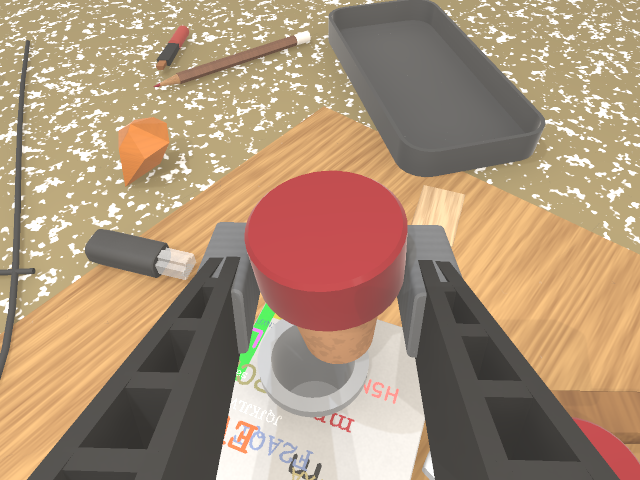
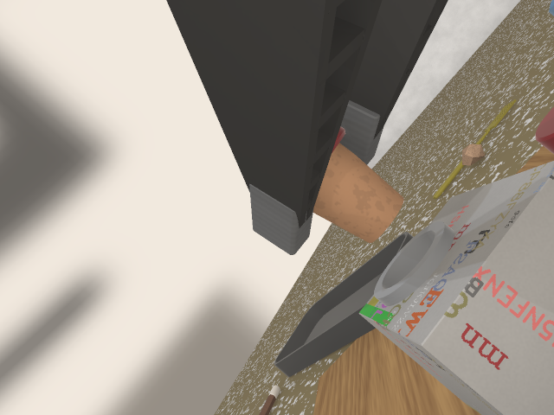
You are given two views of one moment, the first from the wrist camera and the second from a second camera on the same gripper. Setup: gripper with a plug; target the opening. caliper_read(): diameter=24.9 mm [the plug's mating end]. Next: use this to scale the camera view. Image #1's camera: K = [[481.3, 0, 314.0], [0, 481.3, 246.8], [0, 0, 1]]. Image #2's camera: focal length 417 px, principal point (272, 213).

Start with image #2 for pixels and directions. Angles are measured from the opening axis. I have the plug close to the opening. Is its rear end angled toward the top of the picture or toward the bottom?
Bottom
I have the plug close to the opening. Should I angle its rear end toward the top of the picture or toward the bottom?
Top
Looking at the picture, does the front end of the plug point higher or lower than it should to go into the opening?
higher
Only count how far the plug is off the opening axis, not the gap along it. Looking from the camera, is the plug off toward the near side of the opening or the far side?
Far side
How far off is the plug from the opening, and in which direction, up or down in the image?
5.6 mm up
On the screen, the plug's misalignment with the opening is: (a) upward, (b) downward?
(a) upward
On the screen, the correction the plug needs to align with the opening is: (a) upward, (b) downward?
(b) downward
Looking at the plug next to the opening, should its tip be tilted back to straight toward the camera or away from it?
Its tip should be tilted back toward the camera.
